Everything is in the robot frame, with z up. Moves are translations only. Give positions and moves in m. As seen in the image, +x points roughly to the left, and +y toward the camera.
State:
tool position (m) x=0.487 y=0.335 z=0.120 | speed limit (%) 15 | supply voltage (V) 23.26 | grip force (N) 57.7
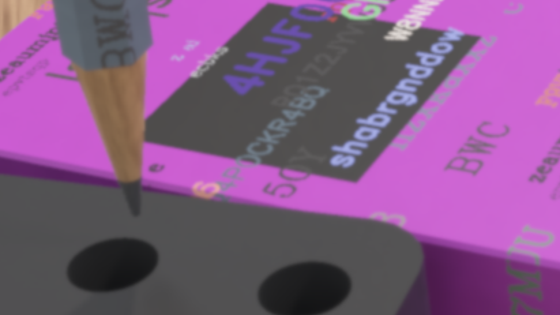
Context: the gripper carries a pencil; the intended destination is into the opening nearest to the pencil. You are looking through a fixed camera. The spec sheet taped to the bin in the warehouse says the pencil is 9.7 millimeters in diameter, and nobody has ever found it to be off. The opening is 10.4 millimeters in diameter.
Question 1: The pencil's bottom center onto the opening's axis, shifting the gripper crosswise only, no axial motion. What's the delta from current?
x=0.003 y=0.002 z=0.000
